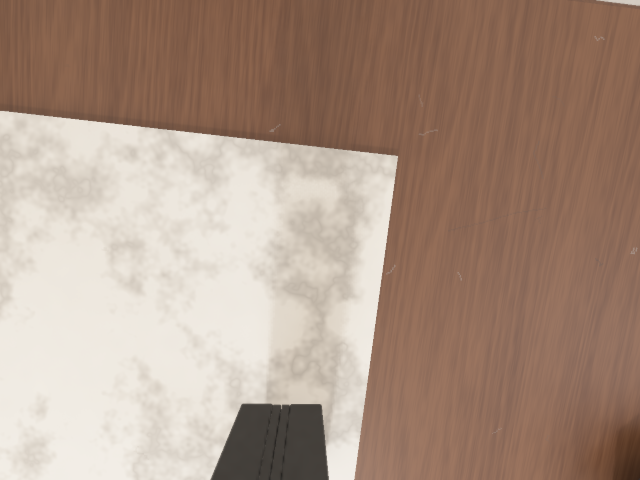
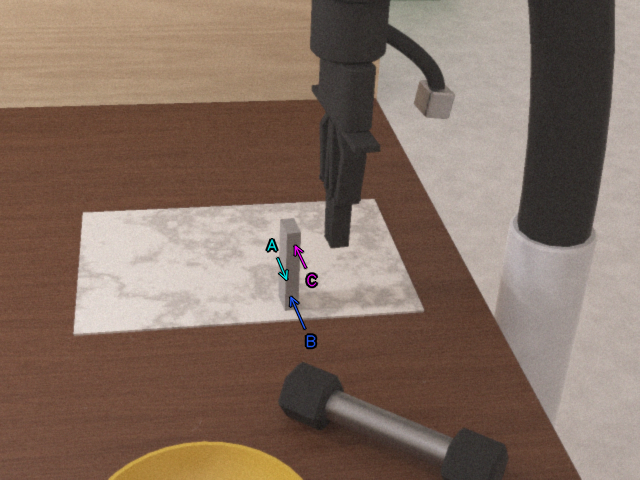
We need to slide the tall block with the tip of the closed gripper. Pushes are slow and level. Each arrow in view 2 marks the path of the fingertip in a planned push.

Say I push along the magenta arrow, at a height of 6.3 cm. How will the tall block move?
It starts to tip over.
